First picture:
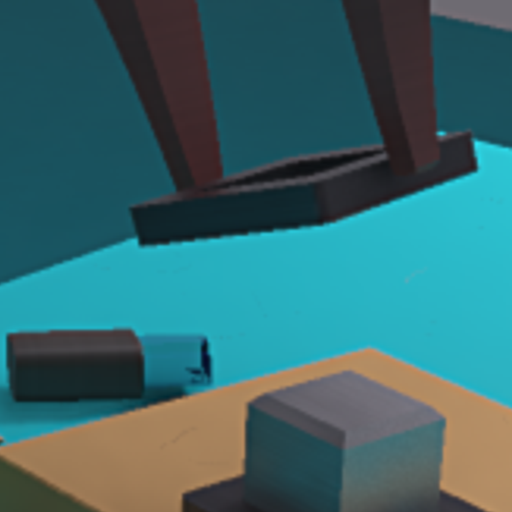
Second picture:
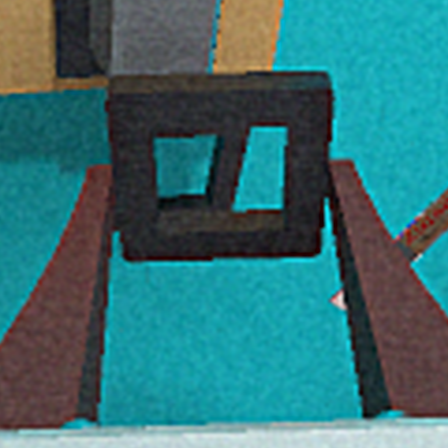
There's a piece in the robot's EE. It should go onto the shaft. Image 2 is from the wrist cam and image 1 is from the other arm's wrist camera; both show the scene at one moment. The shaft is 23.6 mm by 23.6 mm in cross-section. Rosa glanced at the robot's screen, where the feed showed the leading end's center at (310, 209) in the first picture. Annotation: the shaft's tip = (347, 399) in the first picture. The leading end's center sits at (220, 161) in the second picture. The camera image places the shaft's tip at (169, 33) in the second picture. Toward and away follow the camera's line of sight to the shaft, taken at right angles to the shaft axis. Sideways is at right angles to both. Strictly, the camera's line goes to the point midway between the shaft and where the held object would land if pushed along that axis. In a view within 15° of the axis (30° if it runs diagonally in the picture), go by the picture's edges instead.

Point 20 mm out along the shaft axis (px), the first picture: (355, 284)
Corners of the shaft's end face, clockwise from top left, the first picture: (263, 393), (349, 369), (430, 405), (345, 431)
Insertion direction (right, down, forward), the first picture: [-0.10, 0.87, 0.48]
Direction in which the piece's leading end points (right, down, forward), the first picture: [0.20, 0.92, 0.33]
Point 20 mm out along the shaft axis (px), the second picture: (201, 77)
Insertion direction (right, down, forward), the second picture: [-0.36, -0.57, 0.74]
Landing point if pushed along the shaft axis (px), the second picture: (164, 78)
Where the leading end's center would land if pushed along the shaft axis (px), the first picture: (299, 413)
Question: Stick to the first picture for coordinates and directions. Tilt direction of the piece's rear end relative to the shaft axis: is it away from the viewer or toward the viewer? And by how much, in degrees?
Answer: Away, 11 degrees
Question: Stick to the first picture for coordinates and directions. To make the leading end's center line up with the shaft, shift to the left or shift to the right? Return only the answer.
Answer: Right
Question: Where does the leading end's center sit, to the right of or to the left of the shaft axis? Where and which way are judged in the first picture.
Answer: Left
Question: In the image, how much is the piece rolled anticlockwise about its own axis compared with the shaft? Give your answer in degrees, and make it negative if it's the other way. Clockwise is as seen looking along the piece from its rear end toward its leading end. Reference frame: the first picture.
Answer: +8
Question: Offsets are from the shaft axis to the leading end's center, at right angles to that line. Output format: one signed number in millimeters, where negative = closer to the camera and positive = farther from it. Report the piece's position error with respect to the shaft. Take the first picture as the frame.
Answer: -7.4
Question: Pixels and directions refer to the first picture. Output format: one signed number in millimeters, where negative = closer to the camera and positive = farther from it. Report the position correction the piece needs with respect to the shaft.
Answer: 7.4
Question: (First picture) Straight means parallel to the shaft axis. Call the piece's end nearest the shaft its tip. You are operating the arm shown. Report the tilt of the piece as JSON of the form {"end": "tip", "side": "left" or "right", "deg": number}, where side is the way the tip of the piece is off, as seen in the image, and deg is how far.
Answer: {"end": "tip", "side": "right", "deg": 16}
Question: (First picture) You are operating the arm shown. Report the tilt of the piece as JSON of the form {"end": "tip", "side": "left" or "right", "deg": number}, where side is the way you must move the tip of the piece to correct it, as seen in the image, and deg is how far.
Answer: {"end": "tip", "side": "left", "deg": 16}
